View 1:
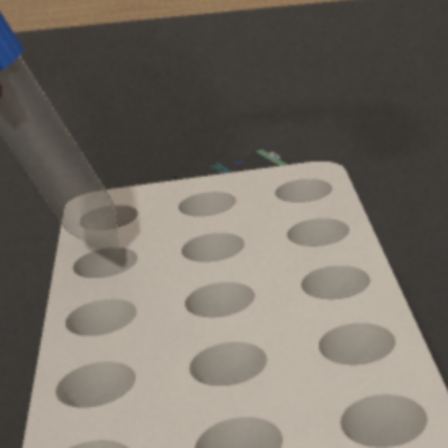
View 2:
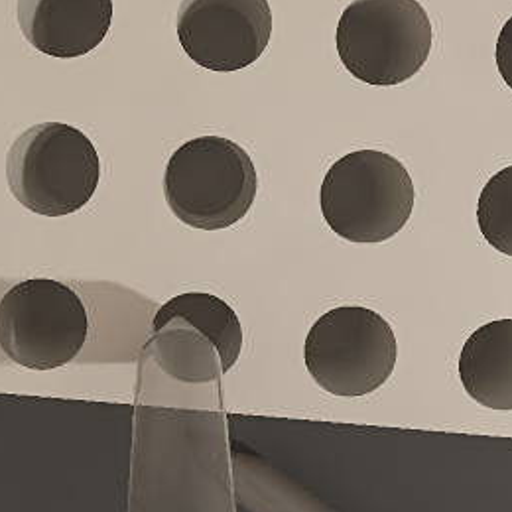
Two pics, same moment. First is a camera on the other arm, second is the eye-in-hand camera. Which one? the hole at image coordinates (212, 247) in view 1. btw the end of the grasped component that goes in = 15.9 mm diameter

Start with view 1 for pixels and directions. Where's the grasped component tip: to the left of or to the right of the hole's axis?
Left

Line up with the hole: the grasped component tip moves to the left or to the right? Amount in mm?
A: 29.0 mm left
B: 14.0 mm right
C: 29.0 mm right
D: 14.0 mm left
C

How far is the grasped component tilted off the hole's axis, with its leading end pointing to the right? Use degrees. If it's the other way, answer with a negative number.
20

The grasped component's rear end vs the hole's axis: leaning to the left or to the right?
Left

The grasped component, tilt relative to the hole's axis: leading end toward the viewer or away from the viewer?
Away

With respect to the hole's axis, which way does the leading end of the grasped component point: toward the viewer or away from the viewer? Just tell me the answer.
Away

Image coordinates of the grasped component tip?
[114, 252]

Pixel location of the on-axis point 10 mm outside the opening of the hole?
[208, 217]

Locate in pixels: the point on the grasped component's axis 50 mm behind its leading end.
[22, 113]

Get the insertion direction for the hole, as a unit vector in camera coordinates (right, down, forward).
[0.08, 0.89, 0.45]

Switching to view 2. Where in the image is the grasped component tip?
[178, 324]

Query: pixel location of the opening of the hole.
[209, 183]

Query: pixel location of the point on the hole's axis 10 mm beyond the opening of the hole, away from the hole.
[211, 185]

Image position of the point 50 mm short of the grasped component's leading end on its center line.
[181, 503]

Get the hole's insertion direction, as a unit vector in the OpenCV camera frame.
[0.01, -0.08, 1.00]

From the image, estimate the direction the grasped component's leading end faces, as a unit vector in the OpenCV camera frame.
[-0.01, -0.41, 0.91]

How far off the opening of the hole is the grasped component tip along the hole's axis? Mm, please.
0.8 mm

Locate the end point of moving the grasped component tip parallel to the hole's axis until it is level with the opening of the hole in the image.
[178, 323]

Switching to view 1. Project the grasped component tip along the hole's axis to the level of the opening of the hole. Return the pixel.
[114, 255]
